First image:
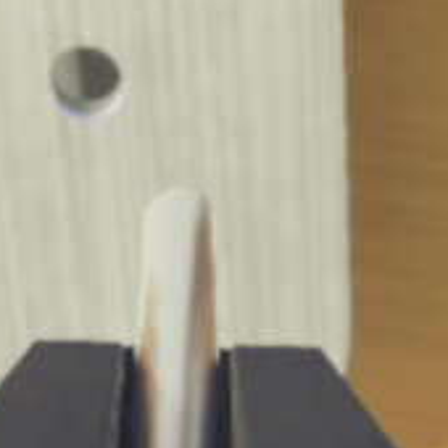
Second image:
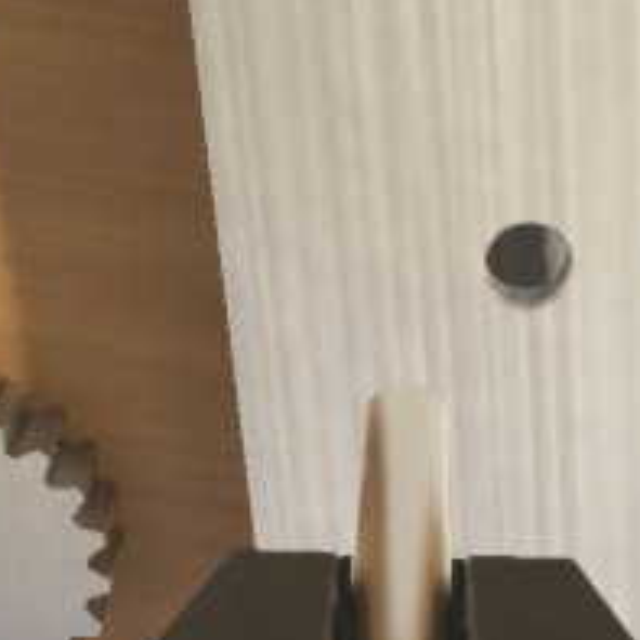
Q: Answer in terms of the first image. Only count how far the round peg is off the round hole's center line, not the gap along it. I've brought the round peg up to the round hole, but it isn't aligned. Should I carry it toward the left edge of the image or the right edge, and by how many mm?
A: The left edge, 10.4 mm
